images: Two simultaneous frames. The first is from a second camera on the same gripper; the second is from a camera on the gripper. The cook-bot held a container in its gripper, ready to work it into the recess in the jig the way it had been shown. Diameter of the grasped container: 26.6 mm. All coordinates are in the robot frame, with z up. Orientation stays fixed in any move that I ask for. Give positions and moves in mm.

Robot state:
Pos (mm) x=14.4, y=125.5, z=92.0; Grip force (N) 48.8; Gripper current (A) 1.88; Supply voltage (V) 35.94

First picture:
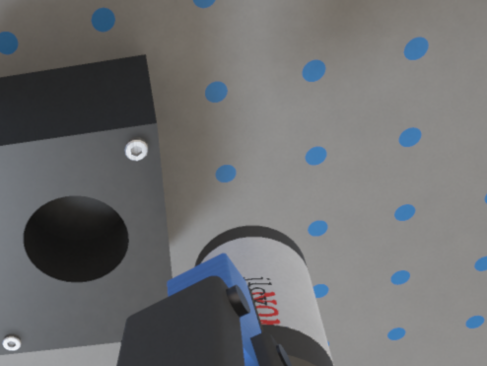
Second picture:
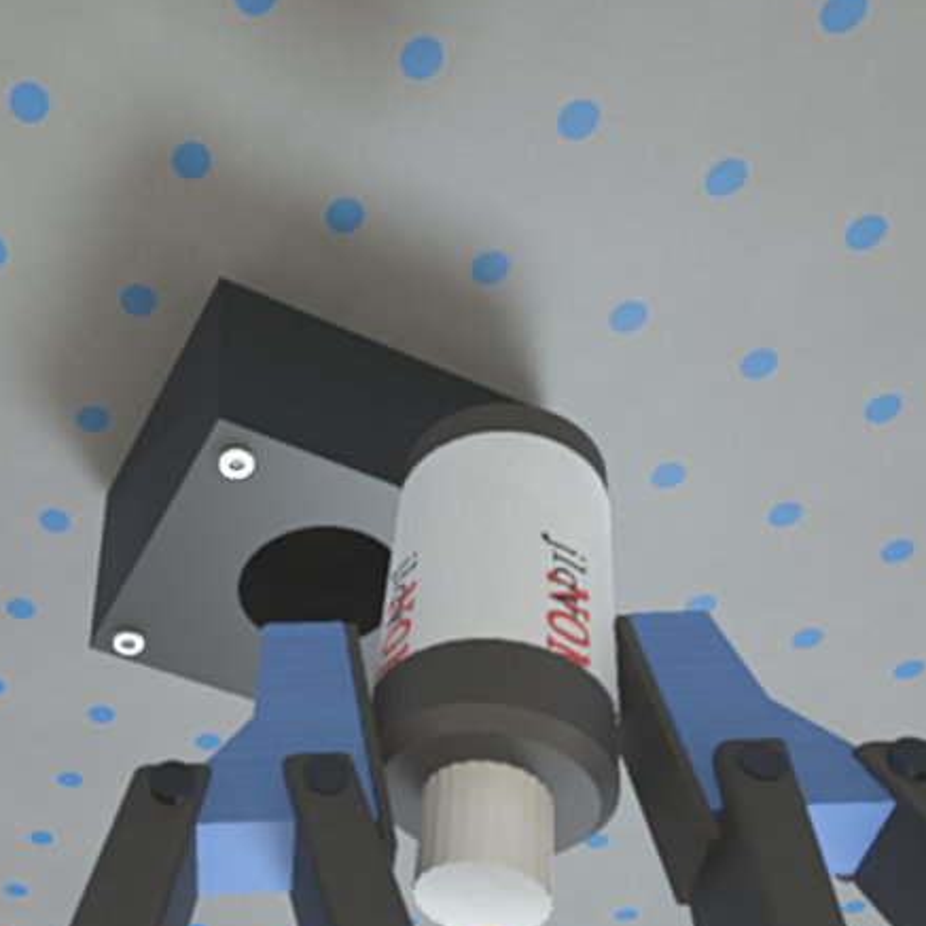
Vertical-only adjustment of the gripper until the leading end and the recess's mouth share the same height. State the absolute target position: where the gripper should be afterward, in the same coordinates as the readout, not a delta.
x=14.4, y=125.5, z=76.4
